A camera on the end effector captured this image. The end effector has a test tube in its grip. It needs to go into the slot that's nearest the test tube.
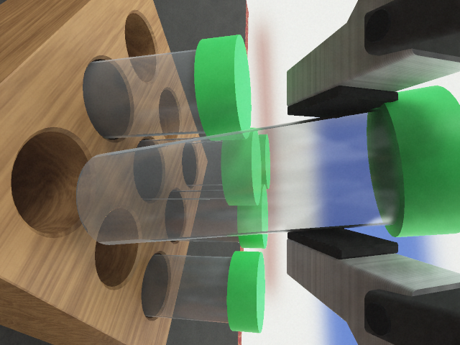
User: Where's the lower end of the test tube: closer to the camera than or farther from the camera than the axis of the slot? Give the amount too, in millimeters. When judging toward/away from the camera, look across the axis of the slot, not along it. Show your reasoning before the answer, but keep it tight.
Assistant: Tip at (108, 198), slot at (61, 182)
Gap along the axis ≈ 9.2 mm
Pushed straight in, it lands at (82, 199)
Its miss has a component of 21.7 px farther from the camera
Scale that way ≈ 2.34 px/mm
Offset = 21.7 / 2.34 = 9.3 mm
Answer: 9.3 mm farther
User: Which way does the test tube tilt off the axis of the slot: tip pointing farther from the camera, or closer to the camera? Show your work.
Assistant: If it were straight, the test tube would be seen about 56° from end-on
It's seen about 52° from end-on
Its back end leans 56 - 52 = 4° closer to the camera, so its tip points farther from the camera
Answer: Farther
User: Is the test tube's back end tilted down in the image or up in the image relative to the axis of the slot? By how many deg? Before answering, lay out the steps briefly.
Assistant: Tip at (108, 198)
50 mm back along its center line: (263, 180)
If it were straight, that would be at (265, 197)
The difference has a component of 17.3 px up in the image
At about 3.6 px/mm, that's 17.3 / 3.6 = 4.8 mm
Its back end leans asin(4.8 / 50) = 6° that way, so its tip points down in the image
Answer: 6° up
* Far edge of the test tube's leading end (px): (131, 197)
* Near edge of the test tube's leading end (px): (77, 200)
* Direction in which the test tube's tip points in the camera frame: [-0.96, 0.12, 0.27]
